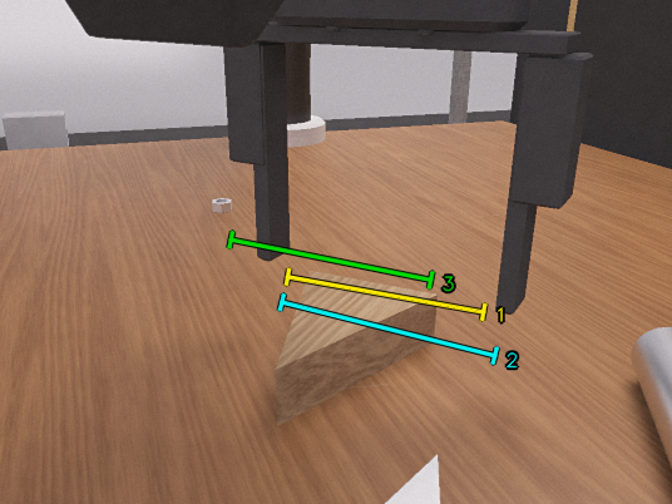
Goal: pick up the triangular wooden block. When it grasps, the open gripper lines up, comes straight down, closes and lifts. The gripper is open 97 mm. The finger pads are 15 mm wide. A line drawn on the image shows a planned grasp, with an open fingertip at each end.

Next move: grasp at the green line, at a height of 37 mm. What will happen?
The fingers miss it, and close on air.
